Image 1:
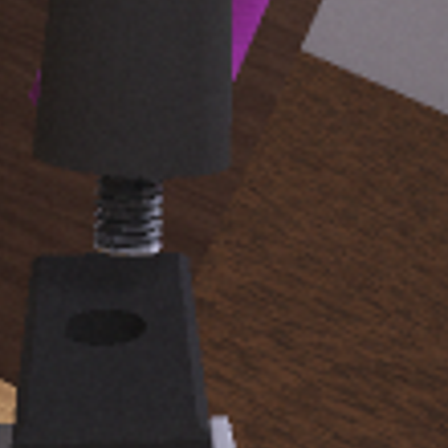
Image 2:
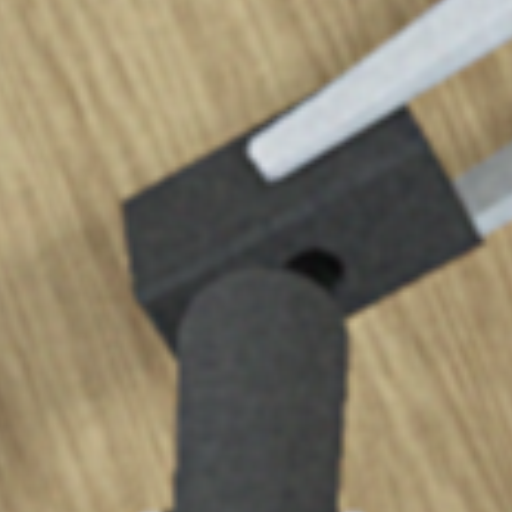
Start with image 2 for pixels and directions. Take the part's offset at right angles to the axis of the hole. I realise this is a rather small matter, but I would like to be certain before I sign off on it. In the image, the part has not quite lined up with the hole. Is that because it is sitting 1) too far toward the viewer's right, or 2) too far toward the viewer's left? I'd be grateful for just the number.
2
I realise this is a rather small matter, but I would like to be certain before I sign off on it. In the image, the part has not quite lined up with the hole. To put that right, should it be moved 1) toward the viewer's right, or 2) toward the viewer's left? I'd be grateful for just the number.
1
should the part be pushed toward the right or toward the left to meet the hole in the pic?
toward the right
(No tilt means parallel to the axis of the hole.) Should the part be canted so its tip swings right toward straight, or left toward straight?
Left
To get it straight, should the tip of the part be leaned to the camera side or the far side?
Lean it 2.4° to the camera side.
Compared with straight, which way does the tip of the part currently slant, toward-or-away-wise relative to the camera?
Away from the camera
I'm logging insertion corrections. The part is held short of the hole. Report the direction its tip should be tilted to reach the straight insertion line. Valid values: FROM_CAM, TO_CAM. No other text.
TO_CAM
